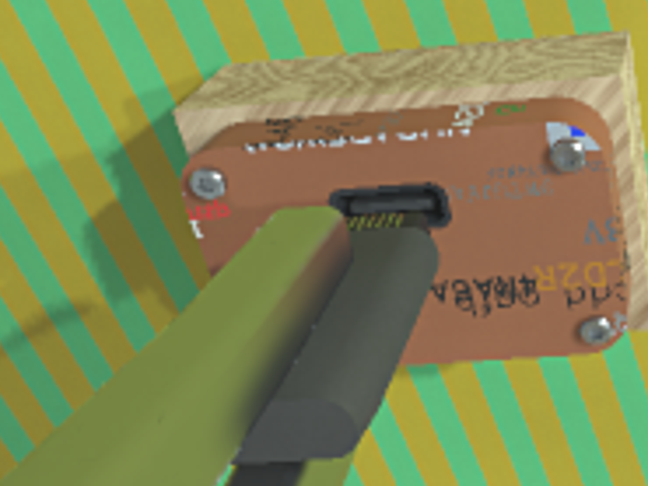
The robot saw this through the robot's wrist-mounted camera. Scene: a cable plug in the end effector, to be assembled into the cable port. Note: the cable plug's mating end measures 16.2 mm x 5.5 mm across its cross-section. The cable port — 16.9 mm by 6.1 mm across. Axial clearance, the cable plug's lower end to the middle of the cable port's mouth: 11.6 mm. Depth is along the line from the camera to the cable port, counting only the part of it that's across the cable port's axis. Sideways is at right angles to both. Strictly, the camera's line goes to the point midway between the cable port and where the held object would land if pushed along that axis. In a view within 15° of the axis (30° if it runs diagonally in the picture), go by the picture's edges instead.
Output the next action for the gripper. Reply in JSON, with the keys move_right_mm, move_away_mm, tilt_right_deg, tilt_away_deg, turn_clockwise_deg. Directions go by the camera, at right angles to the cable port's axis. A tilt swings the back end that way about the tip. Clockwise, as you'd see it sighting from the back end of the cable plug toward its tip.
{"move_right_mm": 0.4, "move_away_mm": 3.5, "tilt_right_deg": 0, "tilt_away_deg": 0, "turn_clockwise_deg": 0}
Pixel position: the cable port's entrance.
[389, 209]
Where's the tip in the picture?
[375, 230]
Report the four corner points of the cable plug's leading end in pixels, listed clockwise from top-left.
[317, 218], [425, 210], [433, 242], [326, 249]
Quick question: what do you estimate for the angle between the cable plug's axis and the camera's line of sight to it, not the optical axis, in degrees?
36
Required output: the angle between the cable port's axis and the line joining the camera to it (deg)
34
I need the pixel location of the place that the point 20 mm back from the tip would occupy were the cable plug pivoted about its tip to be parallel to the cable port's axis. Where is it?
[330, 310]
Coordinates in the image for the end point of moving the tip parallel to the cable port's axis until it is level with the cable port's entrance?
[396, 191]
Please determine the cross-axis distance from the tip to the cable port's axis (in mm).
4
